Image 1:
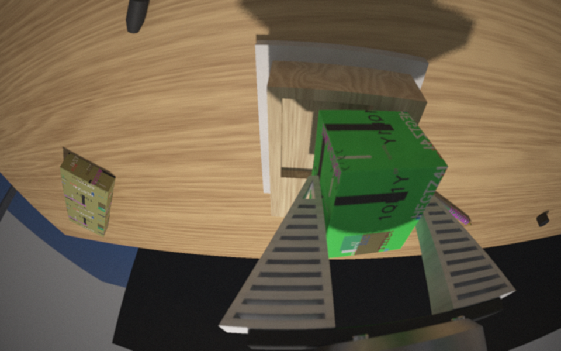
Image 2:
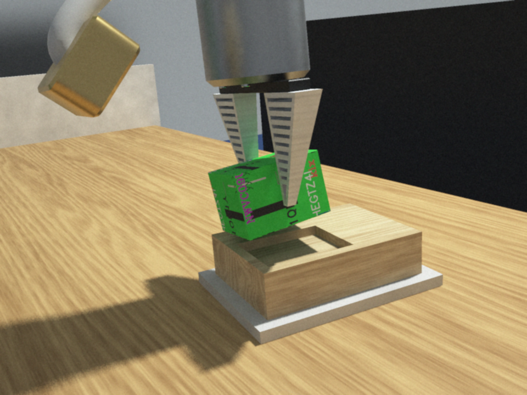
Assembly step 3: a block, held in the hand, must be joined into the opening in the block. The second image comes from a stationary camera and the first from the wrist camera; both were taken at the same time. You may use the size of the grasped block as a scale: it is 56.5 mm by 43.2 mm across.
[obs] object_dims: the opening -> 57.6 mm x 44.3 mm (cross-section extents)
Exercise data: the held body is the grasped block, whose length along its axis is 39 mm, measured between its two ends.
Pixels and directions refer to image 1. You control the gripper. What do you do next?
Tilt the block's back end 10° to the left and 4° further from the camera, pivoting on its leading end. Move the block 16.4 mm to the left. Then guide it straight in.
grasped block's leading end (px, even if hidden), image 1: (354, 158)
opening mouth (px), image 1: (322, 145)
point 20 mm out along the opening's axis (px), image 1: (323, 173)
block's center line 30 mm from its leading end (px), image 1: (372, 203)
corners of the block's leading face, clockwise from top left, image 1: (319, 110), (405, 112), (378, 192), (309, 197)
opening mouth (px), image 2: (293, 244)
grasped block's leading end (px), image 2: (275, 221)
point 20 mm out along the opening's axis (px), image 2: (292, 213)
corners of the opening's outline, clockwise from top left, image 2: (236, 244), (315, 225), (353, 244), (268, 266)
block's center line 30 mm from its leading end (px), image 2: (264, 175)
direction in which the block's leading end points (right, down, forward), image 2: [0.23, 0.95, 0.19]
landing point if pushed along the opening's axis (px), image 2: (276, 238)
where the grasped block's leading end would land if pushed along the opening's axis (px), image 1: (352, 143)
